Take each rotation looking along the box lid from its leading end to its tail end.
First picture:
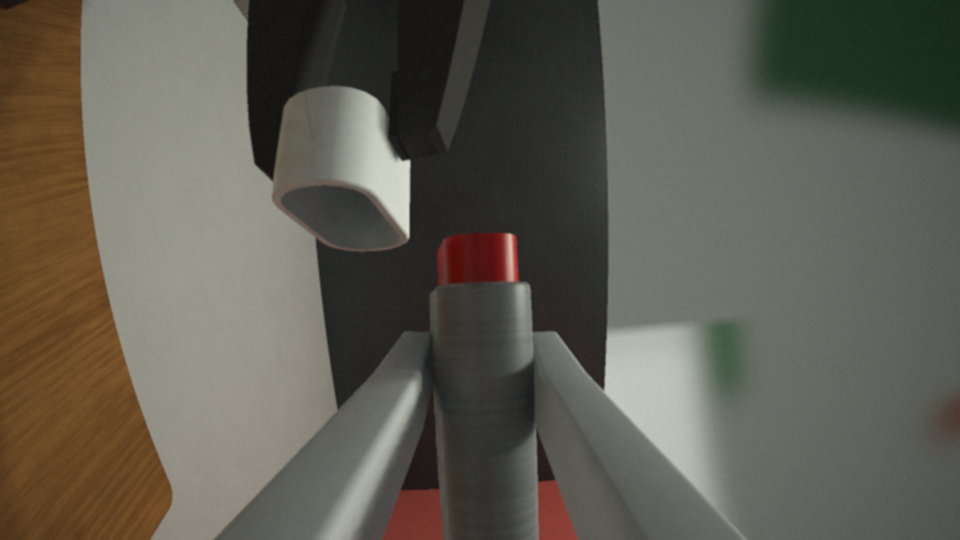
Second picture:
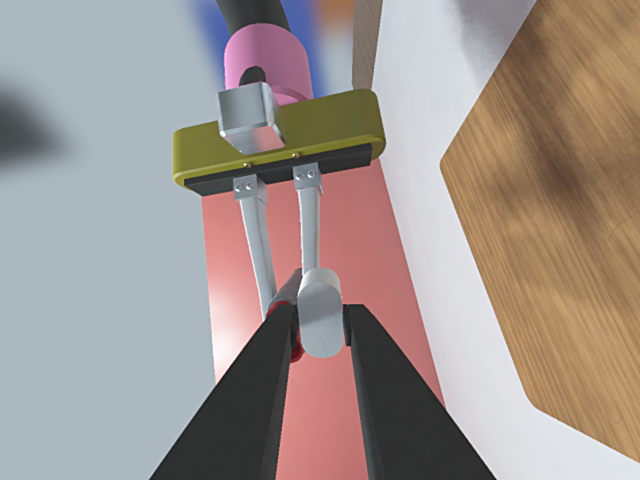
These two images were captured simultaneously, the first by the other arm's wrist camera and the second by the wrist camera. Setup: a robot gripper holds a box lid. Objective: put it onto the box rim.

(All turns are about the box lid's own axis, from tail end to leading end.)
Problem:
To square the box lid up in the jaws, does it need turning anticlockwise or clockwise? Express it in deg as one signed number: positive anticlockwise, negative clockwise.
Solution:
3
